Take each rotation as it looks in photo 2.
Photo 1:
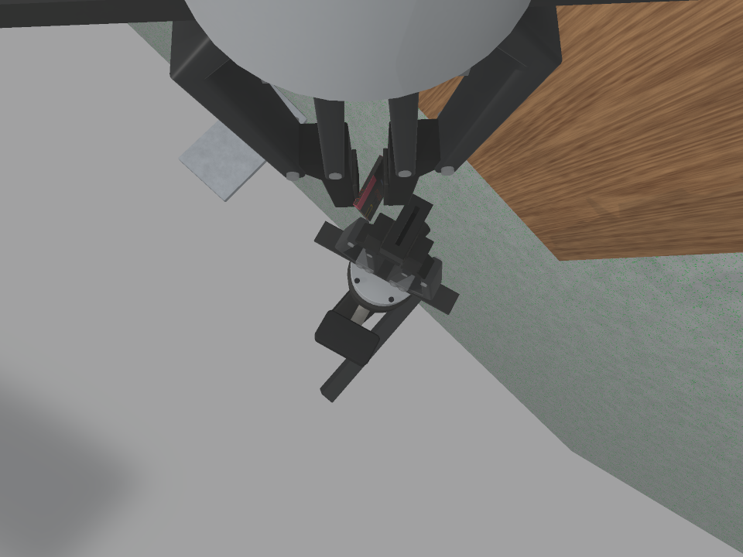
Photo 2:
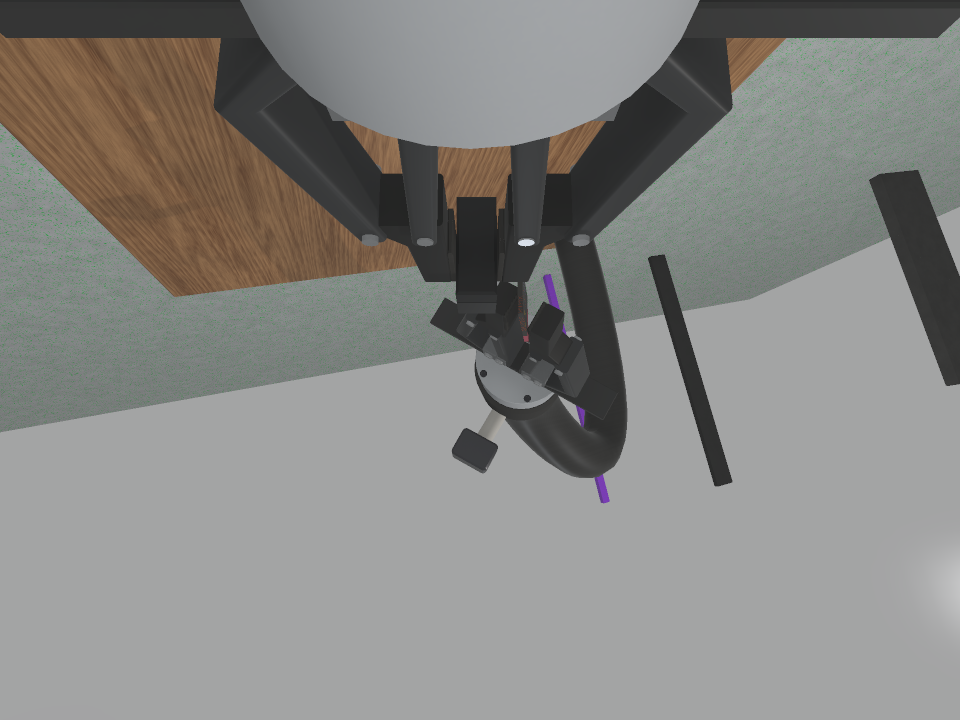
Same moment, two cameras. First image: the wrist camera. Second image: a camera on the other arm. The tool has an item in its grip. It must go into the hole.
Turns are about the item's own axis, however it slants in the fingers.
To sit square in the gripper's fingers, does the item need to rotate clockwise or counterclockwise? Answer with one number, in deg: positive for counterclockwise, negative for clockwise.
-31
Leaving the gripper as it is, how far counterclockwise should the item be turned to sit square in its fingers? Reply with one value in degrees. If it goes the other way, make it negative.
-31
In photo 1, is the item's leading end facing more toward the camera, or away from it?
Away
